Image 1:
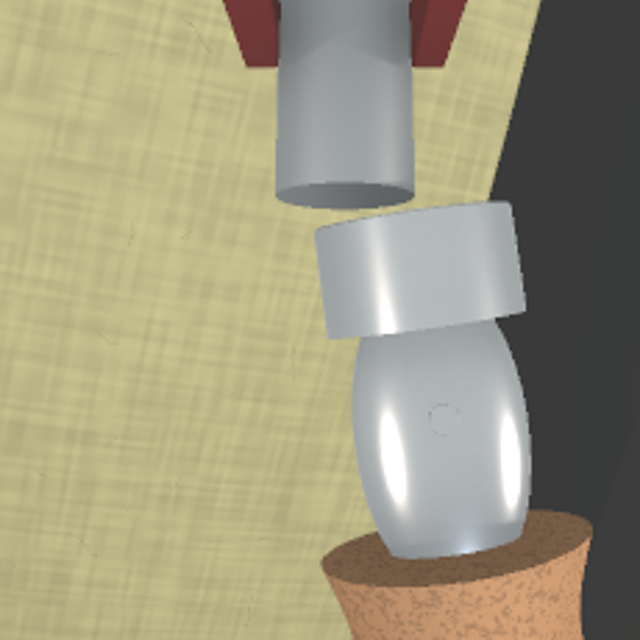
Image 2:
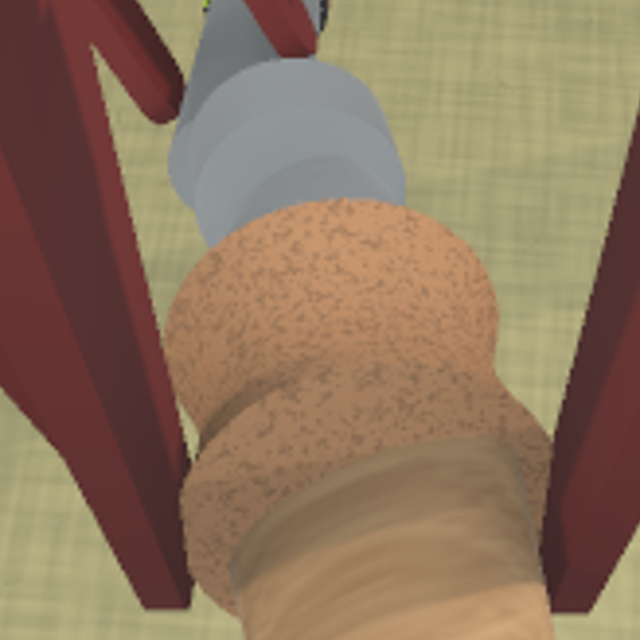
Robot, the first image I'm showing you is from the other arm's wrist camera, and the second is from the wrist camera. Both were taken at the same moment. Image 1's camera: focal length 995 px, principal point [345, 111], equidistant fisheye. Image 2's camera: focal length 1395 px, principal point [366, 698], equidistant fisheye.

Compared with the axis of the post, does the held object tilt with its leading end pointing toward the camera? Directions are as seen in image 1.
yes
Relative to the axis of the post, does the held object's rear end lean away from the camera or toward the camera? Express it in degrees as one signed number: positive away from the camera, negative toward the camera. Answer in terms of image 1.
5.4
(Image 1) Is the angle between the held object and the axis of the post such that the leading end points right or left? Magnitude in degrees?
left, 7.4°
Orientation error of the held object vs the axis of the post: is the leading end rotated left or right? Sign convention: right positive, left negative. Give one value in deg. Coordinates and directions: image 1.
-7.4
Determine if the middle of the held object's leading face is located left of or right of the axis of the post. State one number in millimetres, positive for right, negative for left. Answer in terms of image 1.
9.8
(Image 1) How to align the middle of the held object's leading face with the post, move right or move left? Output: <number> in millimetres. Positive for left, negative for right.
9.8
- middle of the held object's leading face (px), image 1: [412, 217]
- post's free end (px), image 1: [345, 196]
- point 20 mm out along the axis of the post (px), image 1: [345, 332]
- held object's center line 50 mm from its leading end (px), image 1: [457, 550]
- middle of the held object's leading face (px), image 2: [289, 145]
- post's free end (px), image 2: [236, 167]
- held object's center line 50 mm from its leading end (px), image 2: [333, 346]
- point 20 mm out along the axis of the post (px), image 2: [224, 235]
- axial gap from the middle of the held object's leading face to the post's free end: 3.4 mm
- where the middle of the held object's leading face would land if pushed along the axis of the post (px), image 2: [290, 135]
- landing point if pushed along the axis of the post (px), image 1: [411, 195]
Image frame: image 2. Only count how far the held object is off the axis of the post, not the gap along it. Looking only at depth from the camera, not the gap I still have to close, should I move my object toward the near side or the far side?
Toward the far side.
